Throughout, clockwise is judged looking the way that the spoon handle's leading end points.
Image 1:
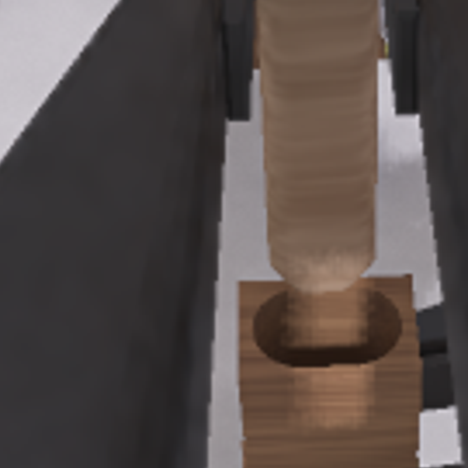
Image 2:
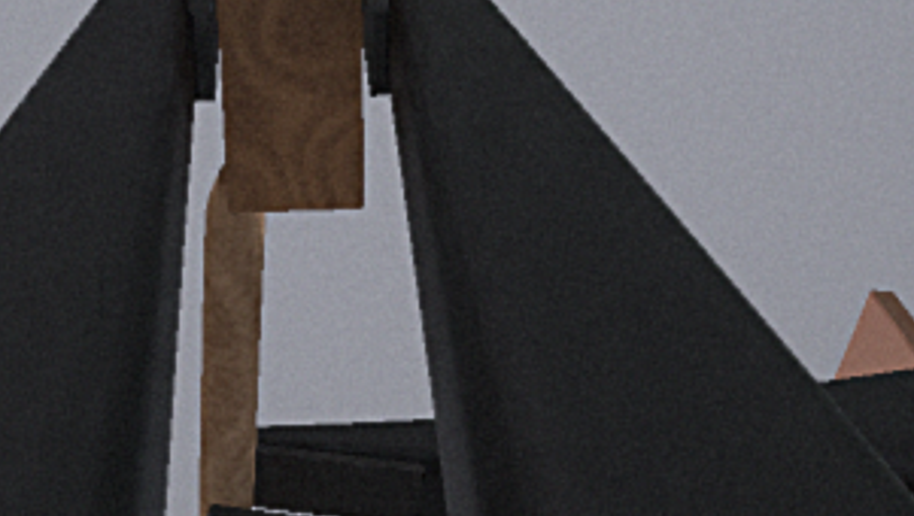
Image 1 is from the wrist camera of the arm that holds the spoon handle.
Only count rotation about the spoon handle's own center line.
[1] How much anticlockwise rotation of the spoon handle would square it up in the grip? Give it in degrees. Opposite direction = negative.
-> -4
